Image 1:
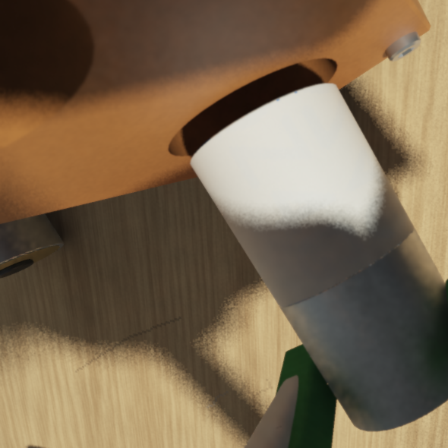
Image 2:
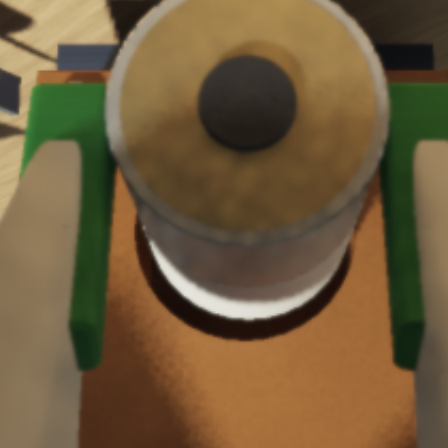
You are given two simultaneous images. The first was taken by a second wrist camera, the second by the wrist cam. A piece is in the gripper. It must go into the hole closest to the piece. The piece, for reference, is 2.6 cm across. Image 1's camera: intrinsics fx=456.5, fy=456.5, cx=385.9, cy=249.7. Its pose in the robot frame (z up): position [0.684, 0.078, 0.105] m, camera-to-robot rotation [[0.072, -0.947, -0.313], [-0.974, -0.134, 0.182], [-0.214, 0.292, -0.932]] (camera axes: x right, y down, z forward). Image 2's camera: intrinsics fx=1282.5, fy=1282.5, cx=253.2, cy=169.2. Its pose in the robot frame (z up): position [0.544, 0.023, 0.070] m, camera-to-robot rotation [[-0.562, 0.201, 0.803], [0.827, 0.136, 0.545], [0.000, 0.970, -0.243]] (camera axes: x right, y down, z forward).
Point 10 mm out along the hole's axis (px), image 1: x=289, y=167
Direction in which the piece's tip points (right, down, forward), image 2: [0.00, 0.24, 0.97]
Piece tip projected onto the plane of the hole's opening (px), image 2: x=249, y=222
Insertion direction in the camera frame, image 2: [0.00, 0.24, 0.97]
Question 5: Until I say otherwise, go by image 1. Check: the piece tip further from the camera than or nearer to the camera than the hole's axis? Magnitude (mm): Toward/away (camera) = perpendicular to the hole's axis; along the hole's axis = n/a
1.2 mm further
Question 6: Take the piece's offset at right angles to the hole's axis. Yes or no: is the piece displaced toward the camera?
No
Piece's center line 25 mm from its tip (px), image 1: x=343, y=259
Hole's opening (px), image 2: x=245, y=230
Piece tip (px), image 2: x=249, y=218
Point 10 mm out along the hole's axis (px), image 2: x=245, y=214
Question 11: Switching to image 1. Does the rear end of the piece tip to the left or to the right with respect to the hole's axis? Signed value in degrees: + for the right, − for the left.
0
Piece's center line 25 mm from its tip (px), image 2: x=248, y=171
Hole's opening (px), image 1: x=256, y=110
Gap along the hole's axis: 2.3 mm
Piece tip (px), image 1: x=265, y=125
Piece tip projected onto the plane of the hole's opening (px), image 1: x=257, y=112
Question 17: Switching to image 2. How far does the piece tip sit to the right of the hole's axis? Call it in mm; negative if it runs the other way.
0.5
